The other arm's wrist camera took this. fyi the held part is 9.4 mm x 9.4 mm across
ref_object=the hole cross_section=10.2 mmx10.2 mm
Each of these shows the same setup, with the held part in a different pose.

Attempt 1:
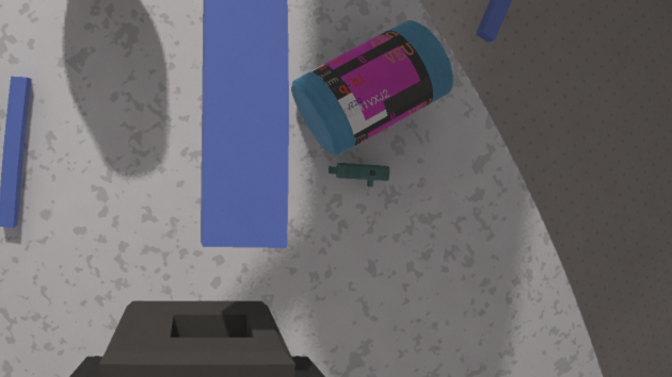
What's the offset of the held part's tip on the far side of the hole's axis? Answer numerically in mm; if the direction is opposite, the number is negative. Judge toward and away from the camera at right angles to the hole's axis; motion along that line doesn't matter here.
-4
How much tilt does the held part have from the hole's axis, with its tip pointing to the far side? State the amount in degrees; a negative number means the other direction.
-5
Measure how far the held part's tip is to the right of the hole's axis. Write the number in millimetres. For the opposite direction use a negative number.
4
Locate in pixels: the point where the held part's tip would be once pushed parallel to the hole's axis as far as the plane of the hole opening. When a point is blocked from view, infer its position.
(239, 334)

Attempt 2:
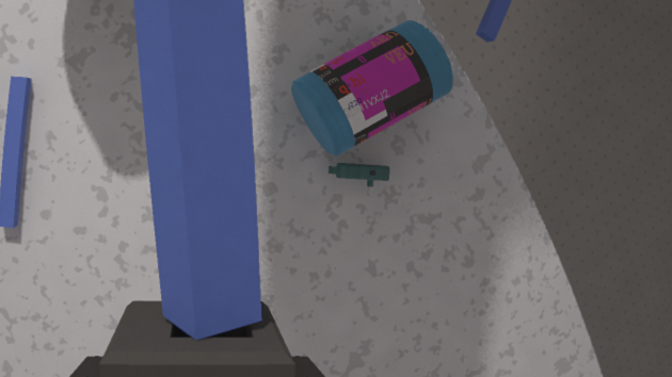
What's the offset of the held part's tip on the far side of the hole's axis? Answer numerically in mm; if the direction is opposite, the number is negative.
0
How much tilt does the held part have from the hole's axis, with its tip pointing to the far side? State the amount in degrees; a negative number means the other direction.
7
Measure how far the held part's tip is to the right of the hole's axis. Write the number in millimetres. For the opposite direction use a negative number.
0
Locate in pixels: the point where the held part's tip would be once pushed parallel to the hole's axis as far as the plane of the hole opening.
(211, 325)

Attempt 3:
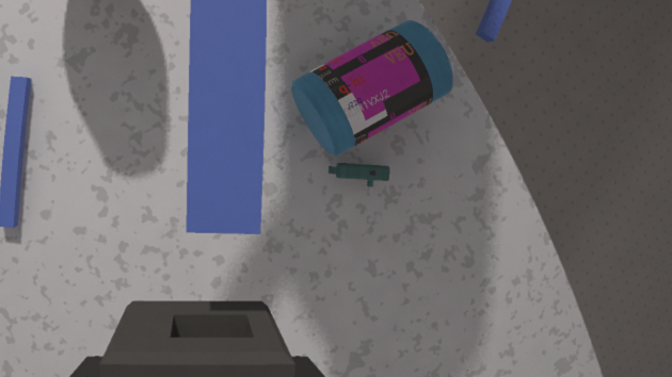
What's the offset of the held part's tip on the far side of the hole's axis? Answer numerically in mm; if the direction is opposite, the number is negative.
5
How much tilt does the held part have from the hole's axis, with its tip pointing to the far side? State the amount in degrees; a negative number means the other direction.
2
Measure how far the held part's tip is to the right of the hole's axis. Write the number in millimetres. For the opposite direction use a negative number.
1
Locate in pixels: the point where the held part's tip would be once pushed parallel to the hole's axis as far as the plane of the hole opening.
(221, 315)

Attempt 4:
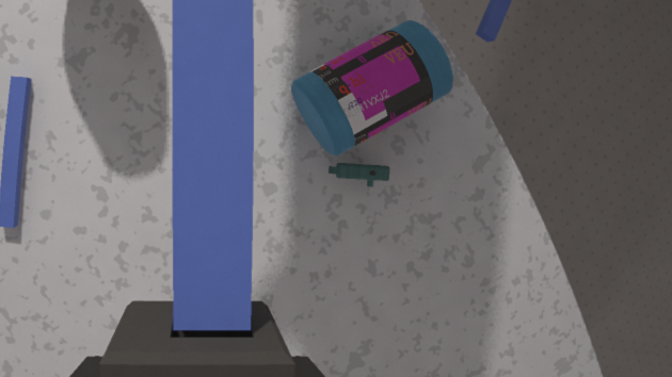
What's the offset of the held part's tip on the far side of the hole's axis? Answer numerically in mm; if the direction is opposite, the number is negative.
0
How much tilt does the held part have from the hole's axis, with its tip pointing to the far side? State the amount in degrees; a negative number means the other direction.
0
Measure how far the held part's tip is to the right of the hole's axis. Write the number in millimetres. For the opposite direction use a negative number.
0
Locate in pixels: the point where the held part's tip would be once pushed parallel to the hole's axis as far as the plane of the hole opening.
(211, 325)
